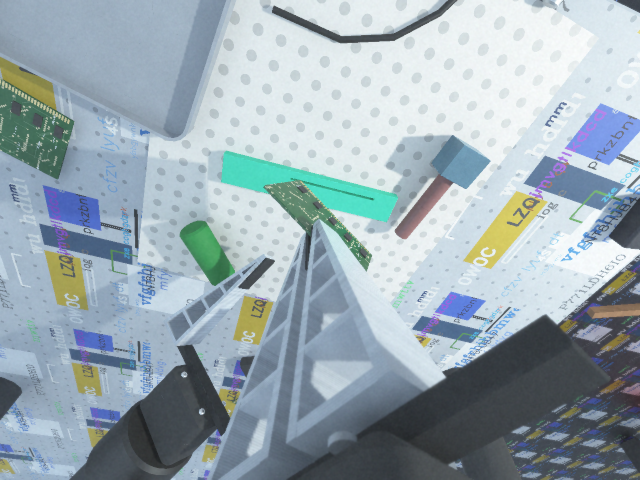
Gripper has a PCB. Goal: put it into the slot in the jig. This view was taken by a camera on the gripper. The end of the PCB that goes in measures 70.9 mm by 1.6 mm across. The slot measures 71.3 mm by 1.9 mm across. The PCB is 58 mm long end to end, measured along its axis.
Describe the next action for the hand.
Tilt the PCB's rear end 12° right and 23° away from the camera, pivoting on its leading end. Roll it 26° counterclockwise, as seen from its rear end. Shift the PCB 0.6 mm left and 2.6 mm away from the camera. Then slide it straight in.
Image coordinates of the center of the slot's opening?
(333,189)
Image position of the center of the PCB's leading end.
(335,218)
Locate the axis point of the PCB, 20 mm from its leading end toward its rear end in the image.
(329,223)
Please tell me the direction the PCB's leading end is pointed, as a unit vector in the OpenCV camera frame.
[0.25, -0.23, 0.94]
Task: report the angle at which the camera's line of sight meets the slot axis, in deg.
26°
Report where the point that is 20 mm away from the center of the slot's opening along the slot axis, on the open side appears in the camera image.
(333,201)
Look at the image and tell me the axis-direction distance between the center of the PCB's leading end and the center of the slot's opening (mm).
49.4 mm
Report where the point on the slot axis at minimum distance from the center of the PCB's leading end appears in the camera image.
(334,221)
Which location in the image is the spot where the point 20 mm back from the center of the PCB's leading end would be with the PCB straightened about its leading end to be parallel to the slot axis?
(336,234)
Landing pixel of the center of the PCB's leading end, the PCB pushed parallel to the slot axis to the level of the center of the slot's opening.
(333,186)
